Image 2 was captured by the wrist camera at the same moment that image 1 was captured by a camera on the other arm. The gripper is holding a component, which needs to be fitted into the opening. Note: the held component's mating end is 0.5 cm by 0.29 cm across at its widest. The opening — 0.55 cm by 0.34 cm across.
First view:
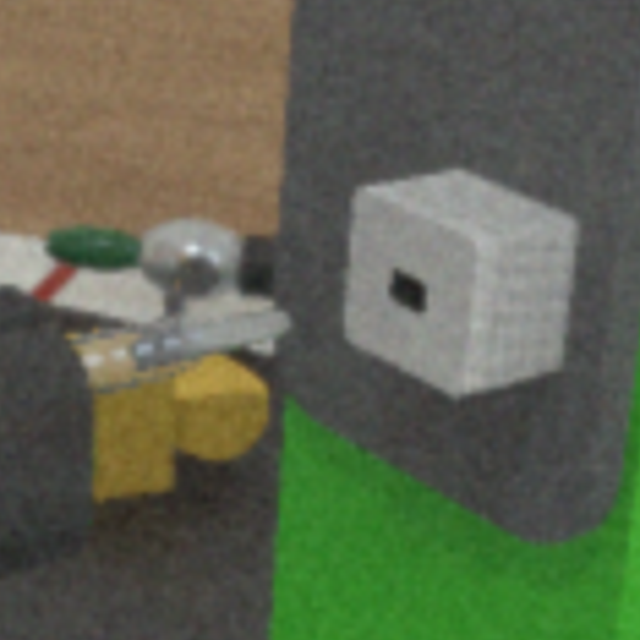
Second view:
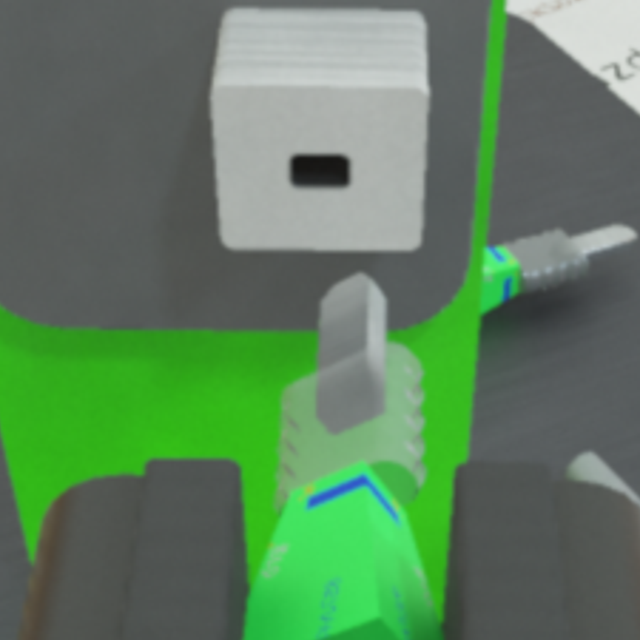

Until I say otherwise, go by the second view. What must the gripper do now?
Turn the component 31 degrees clockwise, as seen from its back end. Move the component 3.2 mm left and 1.5 mm to the far side. Then push it straight in.
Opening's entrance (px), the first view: [408, 291]
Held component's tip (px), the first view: [280, 322]
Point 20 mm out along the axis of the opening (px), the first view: [254, 325]
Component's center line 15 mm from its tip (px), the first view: [153, 351]
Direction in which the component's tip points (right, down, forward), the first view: [0.76, -0.21, 0.61]
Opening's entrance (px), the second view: [320, 171]
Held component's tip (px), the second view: [352, 286]
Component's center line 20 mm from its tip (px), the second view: [349, 448]
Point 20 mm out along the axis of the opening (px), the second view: [313, 303]
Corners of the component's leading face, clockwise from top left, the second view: [333, 286], [362, 271], [372, 285], [343, 300]
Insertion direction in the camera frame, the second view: [0.01, -0.75, 0.66]
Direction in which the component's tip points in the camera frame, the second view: [0.01, -0.75, 0.66]
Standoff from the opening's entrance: 19.4 mm
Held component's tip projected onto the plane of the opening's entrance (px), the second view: [355, 159]
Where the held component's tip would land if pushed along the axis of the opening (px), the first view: [429, 289]
